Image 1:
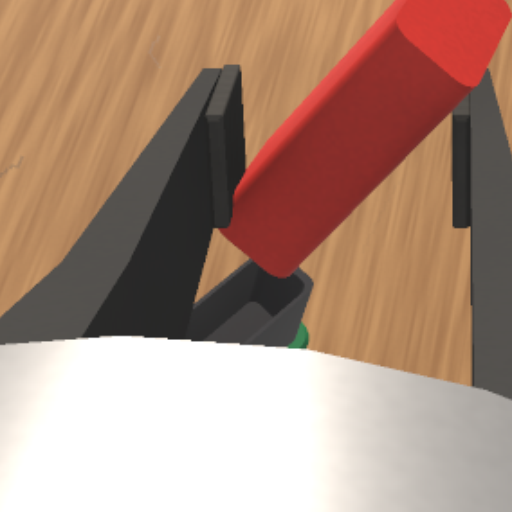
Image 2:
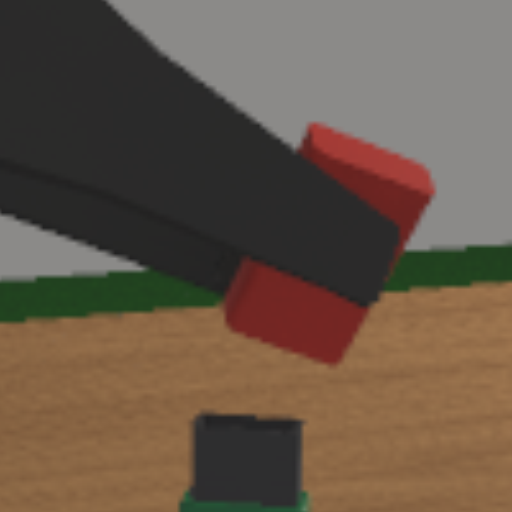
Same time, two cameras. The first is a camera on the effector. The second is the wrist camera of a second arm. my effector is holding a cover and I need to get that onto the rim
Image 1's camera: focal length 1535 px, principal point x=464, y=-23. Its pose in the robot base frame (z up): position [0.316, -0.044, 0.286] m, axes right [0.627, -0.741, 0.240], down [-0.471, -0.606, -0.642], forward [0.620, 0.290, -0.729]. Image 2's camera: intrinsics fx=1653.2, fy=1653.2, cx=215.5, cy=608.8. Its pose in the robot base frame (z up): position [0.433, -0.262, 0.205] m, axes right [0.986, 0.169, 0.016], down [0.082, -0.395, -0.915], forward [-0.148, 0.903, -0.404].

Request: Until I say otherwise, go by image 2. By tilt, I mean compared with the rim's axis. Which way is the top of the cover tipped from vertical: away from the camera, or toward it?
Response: toward
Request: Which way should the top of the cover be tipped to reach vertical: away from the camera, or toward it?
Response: away
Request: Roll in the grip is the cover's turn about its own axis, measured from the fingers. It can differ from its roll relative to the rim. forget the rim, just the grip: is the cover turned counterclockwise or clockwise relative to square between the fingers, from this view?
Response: clockwise
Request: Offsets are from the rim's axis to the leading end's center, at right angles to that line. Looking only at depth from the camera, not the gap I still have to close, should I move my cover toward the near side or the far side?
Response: Toward the near side.
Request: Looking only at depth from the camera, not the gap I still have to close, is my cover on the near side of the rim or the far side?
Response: It's on the far side.
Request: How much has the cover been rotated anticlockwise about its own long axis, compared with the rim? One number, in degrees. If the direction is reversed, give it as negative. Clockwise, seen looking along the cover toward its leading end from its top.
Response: 17
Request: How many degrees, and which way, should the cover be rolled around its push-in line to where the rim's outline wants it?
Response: 17° clockwise.
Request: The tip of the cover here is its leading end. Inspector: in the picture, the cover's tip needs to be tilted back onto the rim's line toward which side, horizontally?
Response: Right
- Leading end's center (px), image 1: x=277, y=205
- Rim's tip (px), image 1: x=240, y=307
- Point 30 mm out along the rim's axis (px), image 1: x=278, y=169
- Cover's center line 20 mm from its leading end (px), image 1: x=380, y=97
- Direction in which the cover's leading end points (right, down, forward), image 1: [-0.61, 0.66, 0.44]
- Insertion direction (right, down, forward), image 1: [-0.24, 0.64, 0.73]
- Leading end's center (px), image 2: x=281, y=333
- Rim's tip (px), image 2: x=247, y=422
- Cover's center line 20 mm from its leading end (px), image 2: x=333, y=232
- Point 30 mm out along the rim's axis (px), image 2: x=252, y=245
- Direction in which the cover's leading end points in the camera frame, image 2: [-0.40, 0.71, 0.59]
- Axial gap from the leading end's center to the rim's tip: 0.0152 m
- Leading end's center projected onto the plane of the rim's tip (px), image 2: x=278, y=421
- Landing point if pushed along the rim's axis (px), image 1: x=258, y=272
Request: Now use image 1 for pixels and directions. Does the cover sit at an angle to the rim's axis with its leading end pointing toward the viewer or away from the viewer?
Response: Toward
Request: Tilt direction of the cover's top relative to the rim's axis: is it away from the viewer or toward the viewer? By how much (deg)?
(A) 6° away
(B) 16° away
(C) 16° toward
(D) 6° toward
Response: B
